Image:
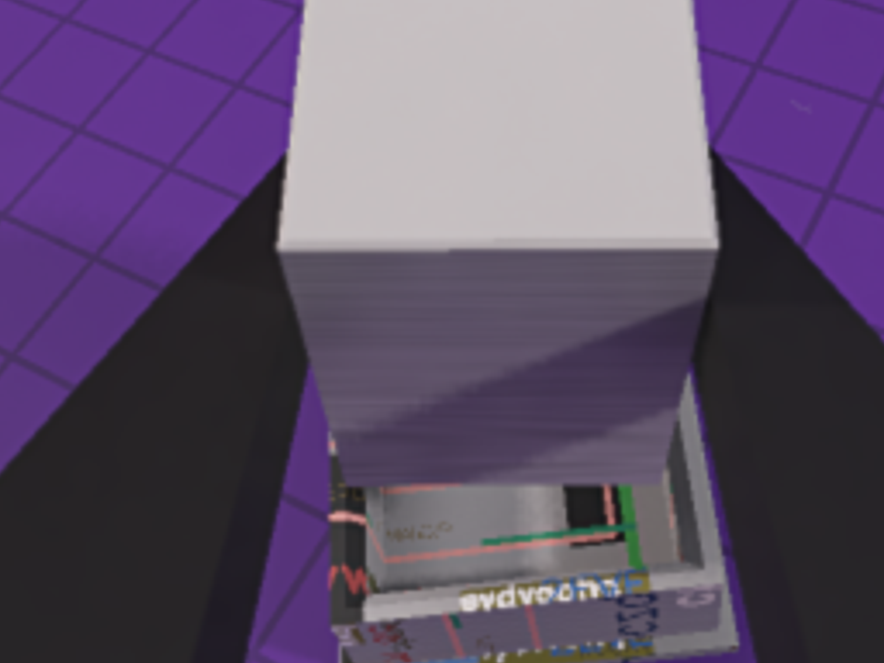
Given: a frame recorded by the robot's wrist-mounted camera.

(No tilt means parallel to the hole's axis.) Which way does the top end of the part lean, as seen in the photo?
Right

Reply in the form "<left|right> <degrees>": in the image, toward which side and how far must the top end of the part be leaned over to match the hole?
left 5

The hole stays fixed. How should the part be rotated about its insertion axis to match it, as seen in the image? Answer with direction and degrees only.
counterclockwise 4 degrees

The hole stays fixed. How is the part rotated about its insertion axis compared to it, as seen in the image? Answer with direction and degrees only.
clockwise 4 degrees

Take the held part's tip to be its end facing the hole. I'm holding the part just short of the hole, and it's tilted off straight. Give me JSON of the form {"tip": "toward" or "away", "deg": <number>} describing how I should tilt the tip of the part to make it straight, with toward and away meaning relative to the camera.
{"tip": "toward", "deg": 3}

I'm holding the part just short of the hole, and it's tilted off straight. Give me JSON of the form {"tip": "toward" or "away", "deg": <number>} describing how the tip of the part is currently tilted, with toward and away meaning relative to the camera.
{"tip": "away", "deg": 3}

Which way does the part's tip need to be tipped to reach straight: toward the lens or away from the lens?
Toward the lens, by 3°.

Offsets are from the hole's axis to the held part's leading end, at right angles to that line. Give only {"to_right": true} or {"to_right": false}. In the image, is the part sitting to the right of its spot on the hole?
{"to_right": true}

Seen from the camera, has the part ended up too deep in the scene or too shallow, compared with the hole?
Too deep
